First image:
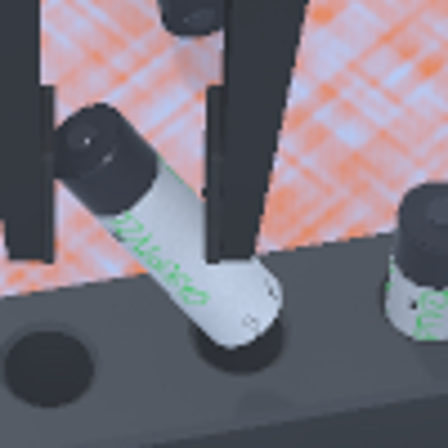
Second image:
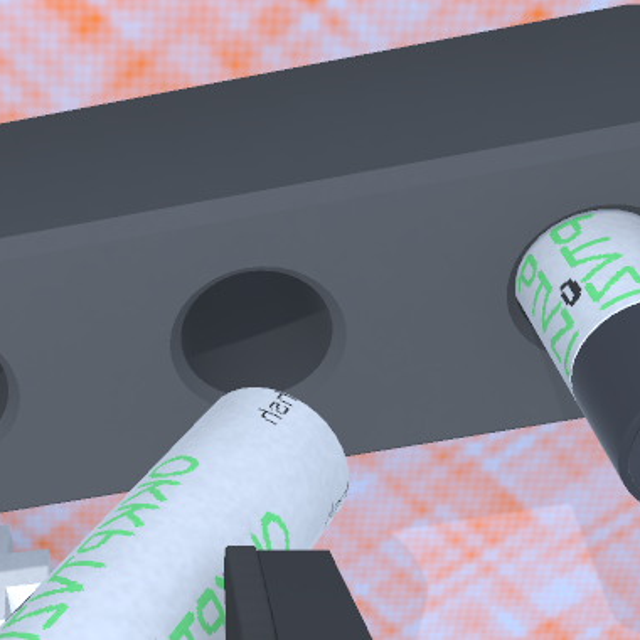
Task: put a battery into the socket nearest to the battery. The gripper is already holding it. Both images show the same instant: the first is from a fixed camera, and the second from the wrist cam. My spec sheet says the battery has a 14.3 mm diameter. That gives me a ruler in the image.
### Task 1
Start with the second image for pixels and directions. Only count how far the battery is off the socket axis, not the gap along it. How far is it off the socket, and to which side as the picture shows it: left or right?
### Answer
0.9 mm to the left

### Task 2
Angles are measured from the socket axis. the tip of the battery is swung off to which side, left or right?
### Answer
right

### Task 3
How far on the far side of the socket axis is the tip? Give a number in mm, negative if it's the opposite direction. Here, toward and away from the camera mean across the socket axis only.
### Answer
3.8

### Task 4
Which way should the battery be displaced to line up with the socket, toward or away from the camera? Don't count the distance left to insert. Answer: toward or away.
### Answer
toward

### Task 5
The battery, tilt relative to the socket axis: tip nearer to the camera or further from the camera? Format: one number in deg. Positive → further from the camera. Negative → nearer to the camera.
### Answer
14

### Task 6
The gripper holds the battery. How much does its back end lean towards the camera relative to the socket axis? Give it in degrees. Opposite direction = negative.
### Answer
14
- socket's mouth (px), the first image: [240, 332]
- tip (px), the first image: [244, 309]
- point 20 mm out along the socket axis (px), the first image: [245, 264]
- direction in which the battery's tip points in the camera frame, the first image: [0.54, 0.62, 0.57]
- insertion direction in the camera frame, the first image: [0.01, 0.67, 0.74]
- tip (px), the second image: [275, 456]
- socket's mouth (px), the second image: [258, 341]
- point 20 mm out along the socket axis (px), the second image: [290, 477]
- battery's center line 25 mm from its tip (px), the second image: [140, 619]
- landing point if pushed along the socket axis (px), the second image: [256, 374]
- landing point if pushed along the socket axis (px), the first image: [241, 351]
